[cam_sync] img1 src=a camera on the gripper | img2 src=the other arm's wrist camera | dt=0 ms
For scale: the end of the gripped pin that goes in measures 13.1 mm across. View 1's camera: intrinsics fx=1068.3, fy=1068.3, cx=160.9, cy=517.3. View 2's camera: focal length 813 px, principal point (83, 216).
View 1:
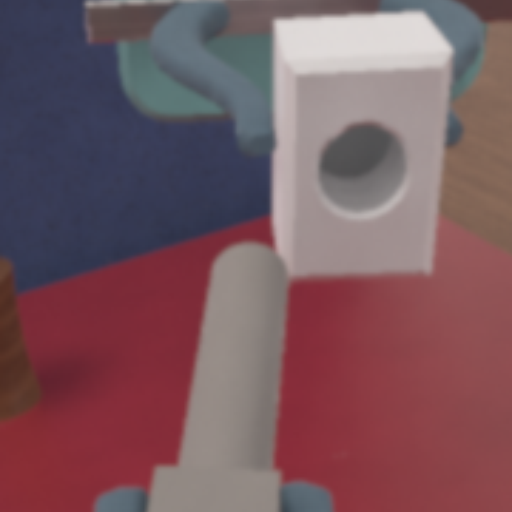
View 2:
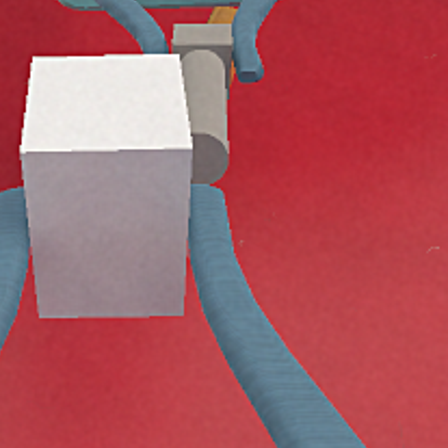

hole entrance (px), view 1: (363, 171)
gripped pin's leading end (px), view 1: (250, 276)
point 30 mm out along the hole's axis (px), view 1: (387, 239)
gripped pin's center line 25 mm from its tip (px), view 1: (238, 368)
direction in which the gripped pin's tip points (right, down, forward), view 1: [0.13, -0.72, 0.68]
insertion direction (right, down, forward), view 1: [0.03, -0.59, 0.81]
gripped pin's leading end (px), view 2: (198, 160)
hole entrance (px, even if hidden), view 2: (108, 131)
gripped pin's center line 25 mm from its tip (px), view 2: (199, 115)
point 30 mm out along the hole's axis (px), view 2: (107, 57)
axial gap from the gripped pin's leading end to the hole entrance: 9.0 mm
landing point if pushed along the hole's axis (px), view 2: (201, 185)
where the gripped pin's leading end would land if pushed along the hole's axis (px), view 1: (248, 256)

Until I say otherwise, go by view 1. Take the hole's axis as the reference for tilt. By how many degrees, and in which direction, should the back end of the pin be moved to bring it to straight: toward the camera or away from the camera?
9°, toward the camera

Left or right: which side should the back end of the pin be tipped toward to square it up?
Right

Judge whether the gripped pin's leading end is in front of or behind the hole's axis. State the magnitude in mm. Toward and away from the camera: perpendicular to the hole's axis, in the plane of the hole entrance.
behind, 9.6 mm

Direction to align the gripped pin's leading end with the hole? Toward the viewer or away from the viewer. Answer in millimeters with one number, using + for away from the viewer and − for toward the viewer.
-9.6

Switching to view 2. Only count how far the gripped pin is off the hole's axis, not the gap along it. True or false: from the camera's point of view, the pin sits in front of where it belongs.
False

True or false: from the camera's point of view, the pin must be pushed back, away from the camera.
False
